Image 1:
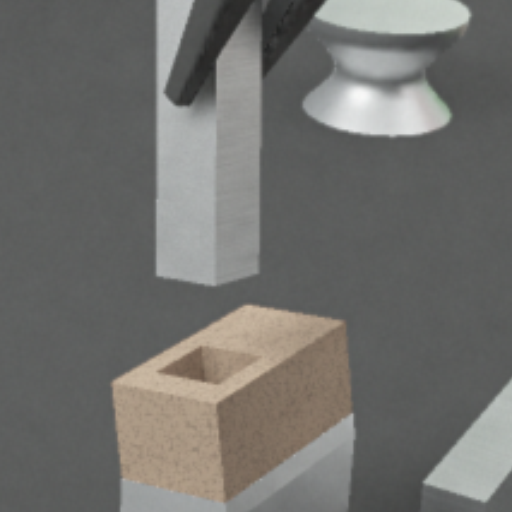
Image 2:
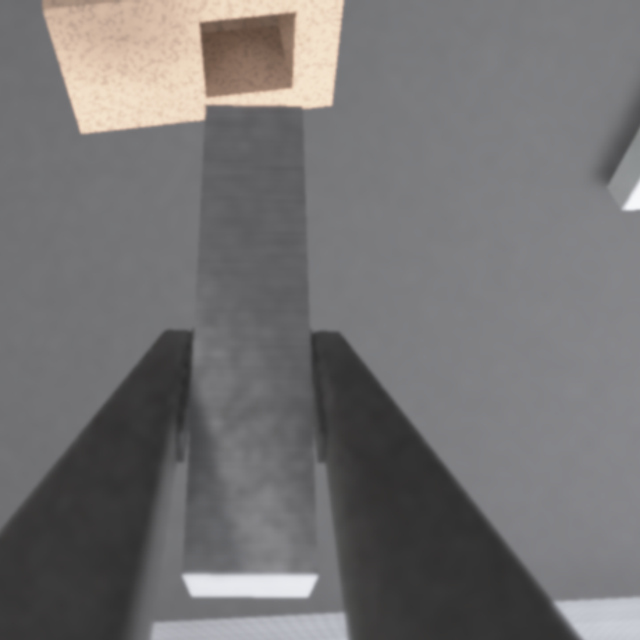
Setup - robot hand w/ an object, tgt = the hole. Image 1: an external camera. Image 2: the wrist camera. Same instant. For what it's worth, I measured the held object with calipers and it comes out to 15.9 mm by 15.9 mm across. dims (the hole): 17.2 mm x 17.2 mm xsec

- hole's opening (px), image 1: [209, 364]
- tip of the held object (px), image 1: [207, 274]
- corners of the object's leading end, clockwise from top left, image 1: [156, 275], [201, 263], [258, 273], [214, 286]
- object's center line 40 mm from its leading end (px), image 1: [209, 92]
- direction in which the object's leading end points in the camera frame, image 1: [-0.01, 0.99, 0.14]
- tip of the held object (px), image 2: [253, 140]
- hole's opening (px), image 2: [248, 57]
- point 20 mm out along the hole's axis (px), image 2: [264, 138]
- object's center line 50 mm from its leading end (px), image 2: [251, 407]
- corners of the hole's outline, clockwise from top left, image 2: [198, 21], [296, 11], [292, 88], [205, 98]
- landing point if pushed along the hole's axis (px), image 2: [238, 56]
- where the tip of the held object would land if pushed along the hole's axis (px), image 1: [216, 361]
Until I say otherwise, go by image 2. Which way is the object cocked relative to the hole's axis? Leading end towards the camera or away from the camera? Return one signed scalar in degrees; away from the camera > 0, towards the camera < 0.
2
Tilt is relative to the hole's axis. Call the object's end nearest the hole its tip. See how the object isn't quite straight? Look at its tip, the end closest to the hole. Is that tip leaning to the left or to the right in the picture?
Right
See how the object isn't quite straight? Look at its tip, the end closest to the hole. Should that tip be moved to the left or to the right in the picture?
Left
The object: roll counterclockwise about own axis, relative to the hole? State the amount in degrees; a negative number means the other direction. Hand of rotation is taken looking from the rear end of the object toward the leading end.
-1
